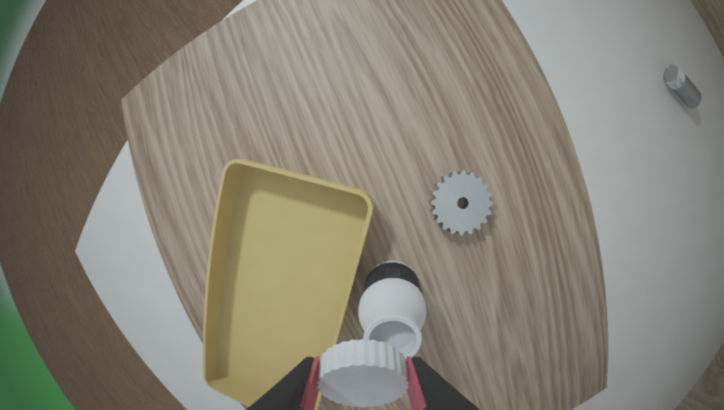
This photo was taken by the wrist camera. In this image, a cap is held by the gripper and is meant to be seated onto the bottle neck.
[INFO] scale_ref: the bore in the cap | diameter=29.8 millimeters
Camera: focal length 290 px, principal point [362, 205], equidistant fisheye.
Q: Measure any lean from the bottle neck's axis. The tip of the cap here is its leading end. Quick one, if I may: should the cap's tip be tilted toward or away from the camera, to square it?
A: Away
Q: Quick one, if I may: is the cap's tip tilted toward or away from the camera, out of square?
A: Toward
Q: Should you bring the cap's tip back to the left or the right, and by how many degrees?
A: The right, 5.6°
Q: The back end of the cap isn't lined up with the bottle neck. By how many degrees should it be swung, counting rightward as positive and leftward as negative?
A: -5.6°
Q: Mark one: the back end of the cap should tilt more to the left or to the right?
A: left
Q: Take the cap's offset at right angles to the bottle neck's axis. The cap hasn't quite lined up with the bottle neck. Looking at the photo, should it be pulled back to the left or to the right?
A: It should be pulled back to the right.
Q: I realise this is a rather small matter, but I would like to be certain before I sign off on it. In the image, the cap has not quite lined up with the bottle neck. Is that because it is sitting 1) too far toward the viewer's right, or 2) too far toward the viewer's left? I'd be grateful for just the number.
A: 2
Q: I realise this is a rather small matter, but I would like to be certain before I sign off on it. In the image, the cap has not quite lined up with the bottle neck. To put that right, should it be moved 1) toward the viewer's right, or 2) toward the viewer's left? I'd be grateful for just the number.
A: 1
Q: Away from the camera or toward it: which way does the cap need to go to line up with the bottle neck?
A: away
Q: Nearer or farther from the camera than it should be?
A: nearer
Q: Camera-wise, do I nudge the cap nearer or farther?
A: farther
